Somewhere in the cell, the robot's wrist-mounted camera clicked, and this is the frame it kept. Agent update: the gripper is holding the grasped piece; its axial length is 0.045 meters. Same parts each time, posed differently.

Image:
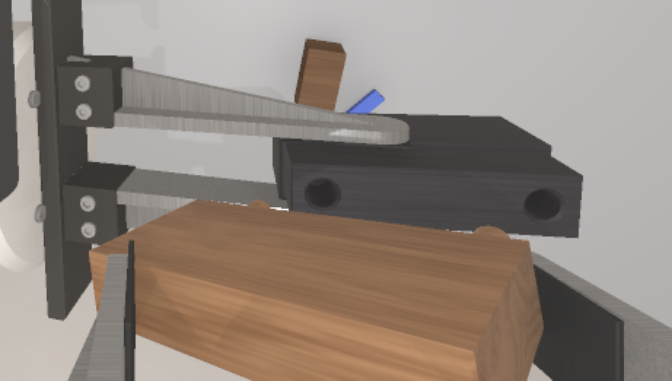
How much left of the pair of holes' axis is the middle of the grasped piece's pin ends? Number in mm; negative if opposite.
+18

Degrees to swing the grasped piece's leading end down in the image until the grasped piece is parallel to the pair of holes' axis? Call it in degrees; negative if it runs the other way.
-1

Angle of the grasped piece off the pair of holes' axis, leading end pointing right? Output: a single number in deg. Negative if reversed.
+34

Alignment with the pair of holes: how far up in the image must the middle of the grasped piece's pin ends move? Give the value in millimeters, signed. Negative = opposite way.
0

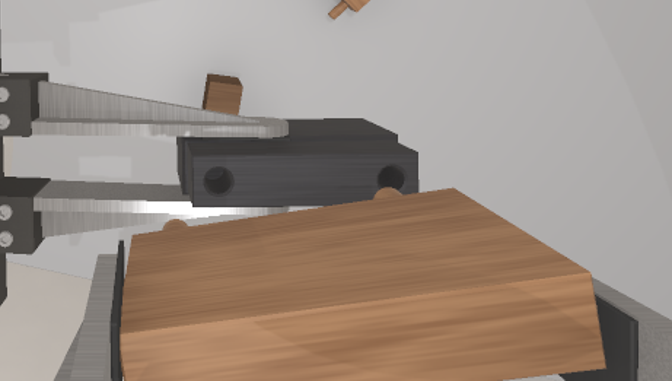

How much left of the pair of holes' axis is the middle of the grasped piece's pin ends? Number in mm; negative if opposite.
+13

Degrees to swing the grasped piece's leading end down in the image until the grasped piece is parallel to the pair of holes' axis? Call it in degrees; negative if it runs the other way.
0

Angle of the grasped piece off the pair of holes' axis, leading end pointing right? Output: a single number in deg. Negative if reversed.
+3

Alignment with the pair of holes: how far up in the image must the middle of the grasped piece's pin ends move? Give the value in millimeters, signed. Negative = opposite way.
0
